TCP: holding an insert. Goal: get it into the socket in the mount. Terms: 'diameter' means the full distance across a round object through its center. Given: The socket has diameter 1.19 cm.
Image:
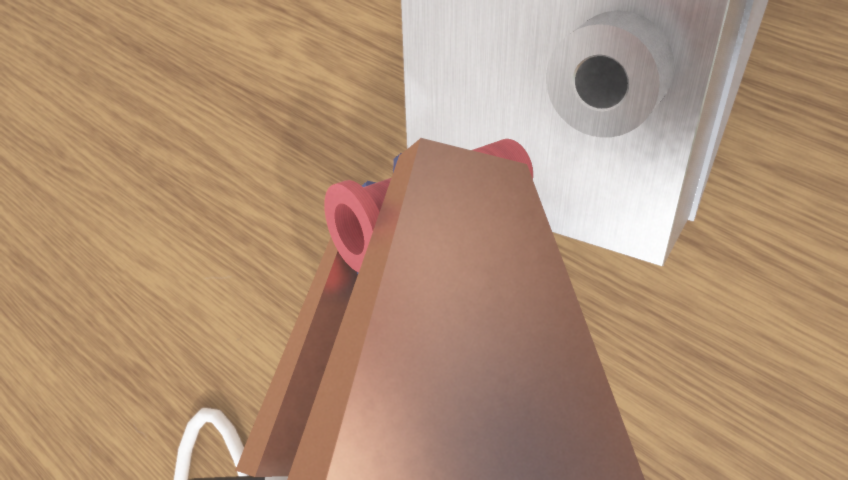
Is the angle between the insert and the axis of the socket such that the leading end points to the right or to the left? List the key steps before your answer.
Leading end at (511, 167)
30 mm back along its center line: (366, 222)
If it were straight, that would be at (416, 257)
The difference has a component of 60.9 px to the left
At about 6.15 px/mm, that's 60.9 / 6.15 = 9.9 mm
Its back end leans asin(9.9 / 30) = 19° that way, so its leading end points to the right
=> Right
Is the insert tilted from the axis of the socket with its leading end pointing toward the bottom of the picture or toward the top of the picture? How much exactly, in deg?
Down, 2°
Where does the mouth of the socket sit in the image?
(600, 83)
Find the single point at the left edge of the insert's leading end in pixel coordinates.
(491, 156)
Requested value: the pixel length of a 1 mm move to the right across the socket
4.5
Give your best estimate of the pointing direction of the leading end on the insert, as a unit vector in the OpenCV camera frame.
[0.78, -0.33, 0.52]
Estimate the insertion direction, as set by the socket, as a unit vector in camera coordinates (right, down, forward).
[0.54, -0.50, 0.68]
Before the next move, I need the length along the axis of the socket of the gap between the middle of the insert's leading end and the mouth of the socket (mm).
44.1 mm
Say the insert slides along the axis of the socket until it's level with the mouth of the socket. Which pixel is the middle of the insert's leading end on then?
(600, 82)
